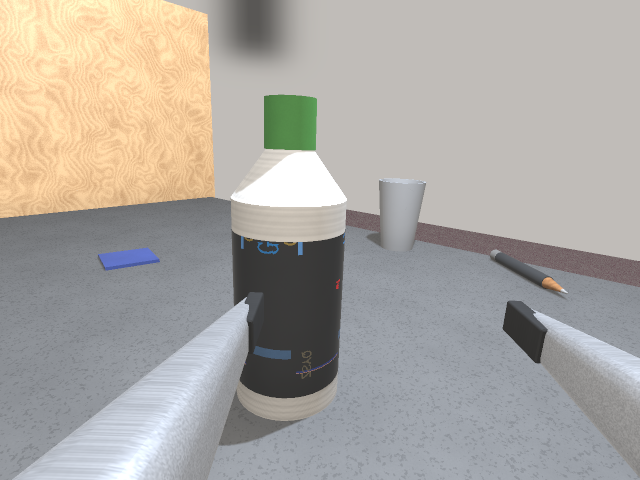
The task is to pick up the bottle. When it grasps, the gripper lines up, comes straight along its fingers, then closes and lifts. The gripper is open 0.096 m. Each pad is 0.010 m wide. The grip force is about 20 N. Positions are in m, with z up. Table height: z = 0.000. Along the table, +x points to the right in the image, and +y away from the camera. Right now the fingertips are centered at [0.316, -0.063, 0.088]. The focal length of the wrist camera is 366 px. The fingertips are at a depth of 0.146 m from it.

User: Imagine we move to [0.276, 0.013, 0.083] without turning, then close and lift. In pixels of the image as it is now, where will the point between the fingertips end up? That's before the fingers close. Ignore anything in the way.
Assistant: [295, 260]

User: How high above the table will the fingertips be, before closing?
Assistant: 0.083 m

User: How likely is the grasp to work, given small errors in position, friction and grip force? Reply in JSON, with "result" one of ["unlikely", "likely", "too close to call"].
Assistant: {"result": "likely"}
